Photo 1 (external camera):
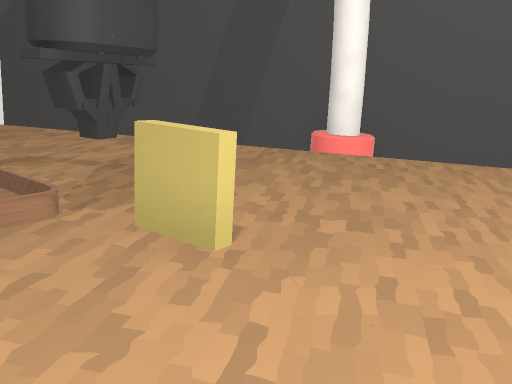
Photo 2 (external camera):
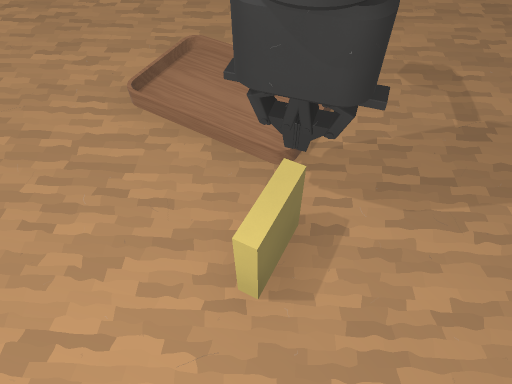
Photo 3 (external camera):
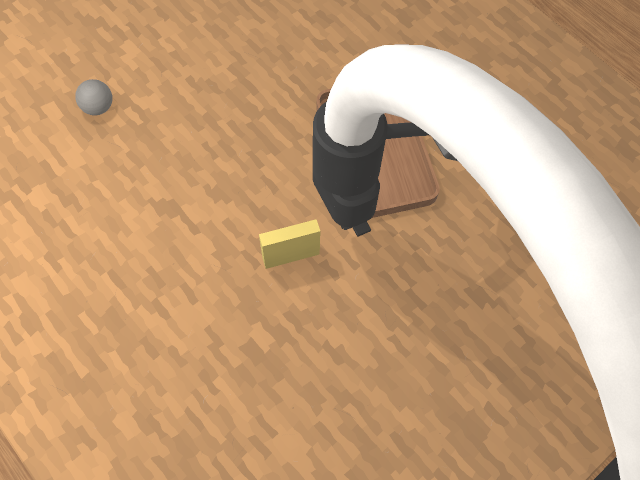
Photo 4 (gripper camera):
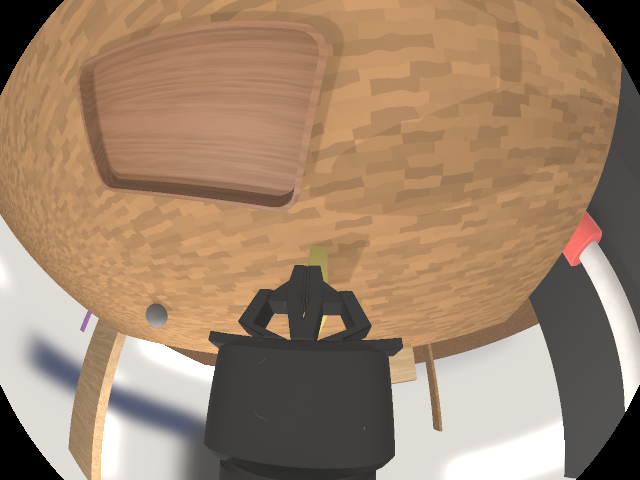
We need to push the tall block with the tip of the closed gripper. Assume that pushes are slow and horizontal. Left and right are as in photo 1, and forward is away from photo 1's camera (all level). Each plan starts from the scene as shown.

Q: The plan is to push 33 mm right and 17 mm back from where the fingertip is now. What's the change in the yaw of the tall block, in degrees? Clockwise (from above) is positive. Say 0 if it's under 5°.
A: 0

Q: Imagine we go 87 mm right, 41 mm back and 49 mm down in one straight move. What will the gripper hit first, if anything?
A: The tall block
